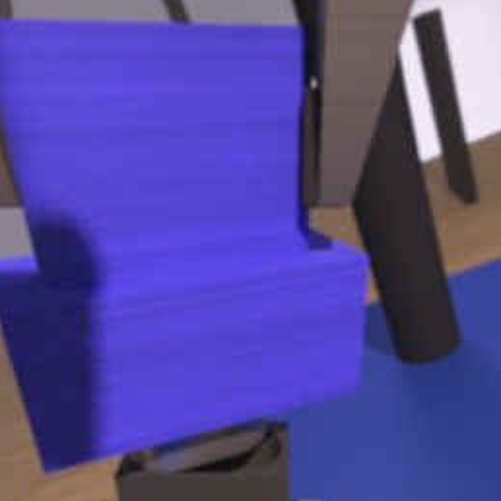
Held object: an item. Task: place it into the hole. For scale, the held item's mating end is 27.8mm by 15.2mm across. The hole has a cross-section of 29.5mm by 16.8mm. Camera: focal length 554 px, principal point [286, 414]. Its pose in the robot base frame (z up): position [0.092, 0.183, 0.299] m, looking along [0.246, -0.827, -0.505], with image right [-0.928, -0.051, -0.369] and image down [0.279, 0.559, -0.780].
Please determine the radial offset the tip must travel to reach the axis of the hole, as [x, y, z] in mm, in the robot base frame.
[-1.7, 1.0, -0.6]
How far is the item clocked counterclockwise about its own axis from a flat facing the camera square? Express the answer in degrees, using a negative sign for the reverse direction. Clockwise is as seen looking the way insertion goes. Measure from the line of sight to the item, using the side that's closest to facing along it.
+16
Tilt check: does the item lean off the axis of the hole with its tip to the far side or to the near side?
Far side
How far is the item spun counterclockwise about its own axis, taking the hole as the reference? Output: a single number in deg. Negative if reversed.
+27
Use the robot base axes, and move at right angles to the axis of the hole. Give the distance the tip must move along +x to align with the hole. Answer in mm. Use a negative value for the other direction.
-1.7
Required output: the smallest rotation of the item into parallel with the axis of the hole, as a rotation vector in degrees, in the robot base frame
[2, 0, 1]
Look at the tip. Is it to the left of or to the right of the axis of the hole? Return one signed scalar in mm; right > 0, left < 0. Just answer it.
-1.5
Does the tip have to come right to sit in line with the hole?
Yes
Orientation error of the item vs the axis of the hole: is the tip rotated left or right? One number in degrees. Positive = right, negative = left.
0
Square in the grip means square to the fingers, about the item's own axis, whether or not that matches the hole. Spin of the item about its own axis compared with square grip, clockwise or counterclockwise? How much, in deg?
27 degrees counterclockwise
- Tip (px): [199, 441]
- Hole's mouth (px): [207, 447]
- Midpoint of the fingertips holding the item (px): [171, 206]
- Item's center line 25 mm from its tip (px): [187, 326]
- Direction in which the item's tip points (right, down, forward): [0.00, 0.84, 0.54]
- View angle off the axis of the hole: 57 degrees
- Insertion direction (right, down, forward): [0.00, 0.86, 0.51]
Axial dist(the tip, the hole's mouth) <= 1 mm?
Yes
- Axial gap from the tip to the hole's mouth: 0.6 mm
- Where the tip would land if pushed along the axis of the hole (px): [200, 444]
